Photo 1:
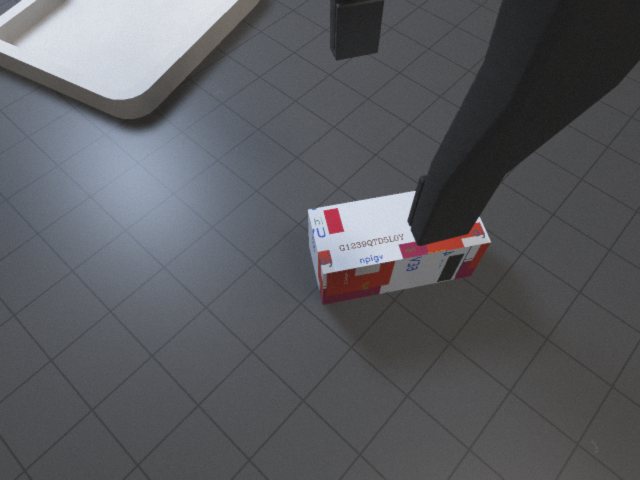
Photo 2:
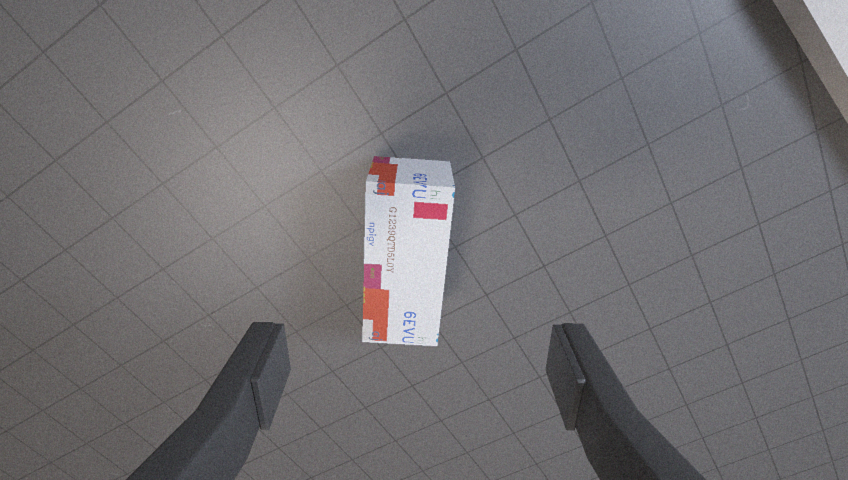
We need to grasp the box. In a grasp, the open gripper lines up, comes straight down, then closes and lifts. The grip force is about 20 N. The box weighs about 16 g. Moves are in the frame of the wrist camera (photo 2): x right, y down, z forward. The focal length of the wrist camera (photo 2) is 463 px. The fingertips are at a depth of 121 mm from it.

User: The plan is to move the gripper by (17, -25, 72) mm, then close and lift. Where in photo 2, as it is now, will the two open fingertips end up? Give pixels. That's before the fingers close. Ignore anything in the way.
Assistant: (379, 246) and (542, 247)

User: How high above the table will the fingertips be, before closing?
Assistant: 8 mm

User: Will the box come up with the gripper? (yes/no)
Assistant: no
